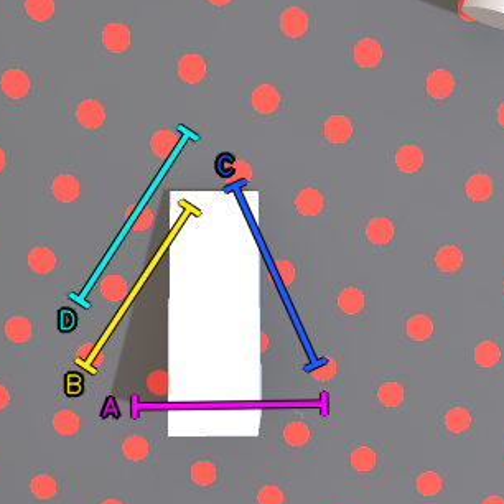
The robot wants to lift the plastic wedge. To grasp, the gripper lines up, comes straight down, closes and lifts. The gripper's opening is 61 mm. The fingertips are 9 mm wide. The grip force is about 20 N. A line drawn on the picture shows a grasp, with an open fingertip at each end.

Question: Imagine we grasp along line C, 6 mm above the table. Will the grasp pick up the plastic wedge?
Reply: No
